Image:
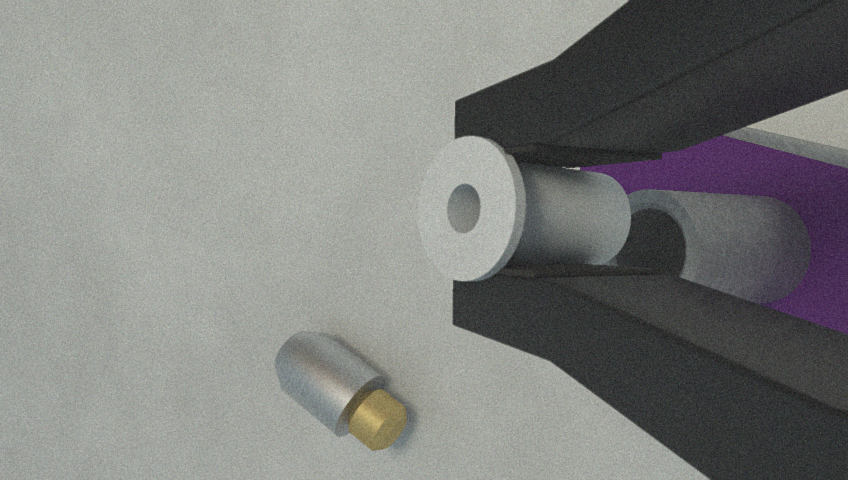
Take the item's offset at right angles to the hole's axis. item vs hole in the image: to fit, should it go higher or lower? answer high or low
low
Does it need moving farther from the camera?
Yes.
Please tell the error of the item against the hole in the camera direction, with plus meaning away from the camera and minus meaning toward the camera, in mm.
-3.4 mm
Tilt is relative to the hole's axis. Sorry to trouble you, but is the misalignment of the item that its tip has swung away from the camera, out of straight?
Yes
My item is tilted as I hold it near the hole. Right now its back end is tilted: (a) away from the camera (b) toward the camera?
b
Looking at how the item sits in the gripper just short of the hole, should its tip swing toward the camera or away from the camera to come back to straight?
Its tip should swing 3° toward the camera.
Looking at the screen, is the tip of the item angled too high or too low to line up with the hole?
Too low
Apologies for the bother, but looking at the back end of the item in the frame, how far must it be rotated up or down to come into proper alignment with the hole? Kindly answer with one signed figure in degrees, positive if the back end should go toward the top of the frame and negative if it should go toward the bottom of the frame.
-2°
